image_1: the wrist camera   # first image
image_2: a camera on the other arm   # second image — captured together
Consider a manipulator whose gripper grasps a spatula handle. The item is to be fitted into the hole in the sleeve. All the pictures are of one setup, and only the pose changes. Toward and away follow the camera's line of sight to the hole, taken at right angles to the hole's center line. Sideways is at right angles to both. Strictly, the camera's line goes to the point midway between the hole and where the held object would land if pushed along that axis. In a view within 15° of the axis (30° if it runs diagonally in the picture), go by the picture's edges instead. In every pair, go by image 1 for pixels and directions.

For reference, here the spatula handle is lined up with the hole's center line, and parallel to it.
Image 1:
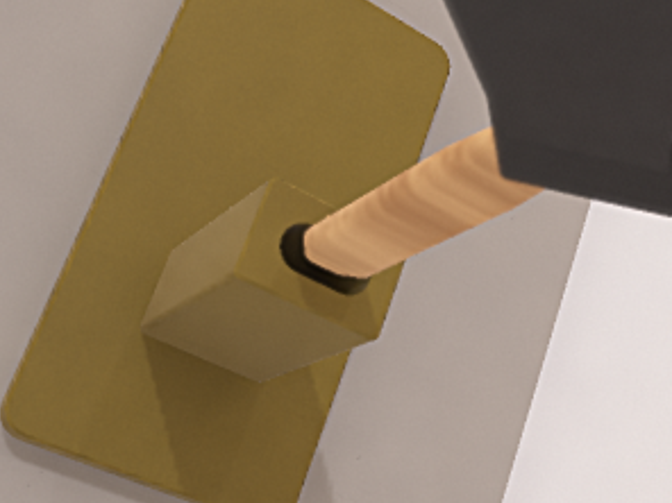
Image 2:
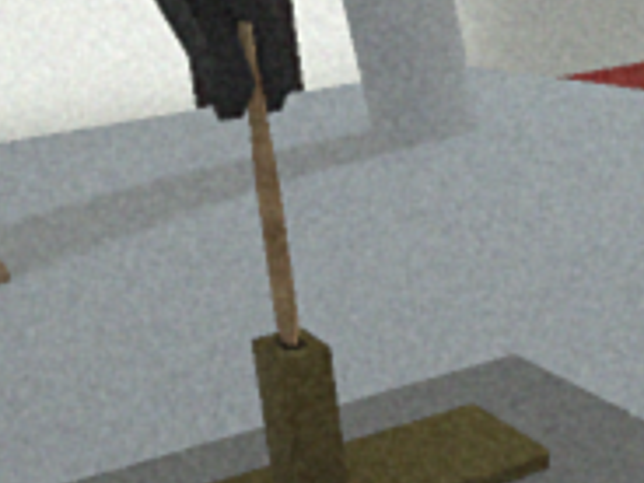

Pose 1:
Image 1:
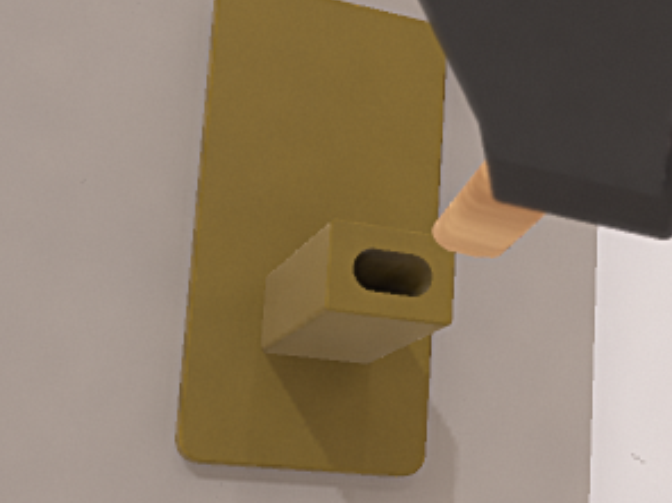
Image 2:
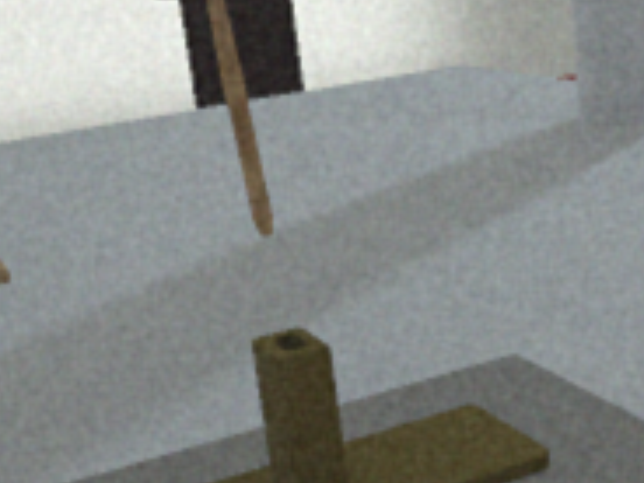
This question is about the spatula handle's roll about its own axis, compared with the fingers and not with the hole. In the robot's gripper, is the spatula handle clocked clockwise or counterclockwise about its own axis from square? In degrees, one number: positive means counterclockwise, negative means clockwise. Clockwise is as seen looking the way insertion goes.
7.5

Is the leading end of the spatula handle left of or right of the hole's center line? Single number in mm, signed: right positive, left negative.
0

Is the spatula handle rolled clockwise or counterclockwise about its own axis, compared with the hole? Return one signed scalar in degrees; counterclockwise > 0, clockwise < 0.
-8.0
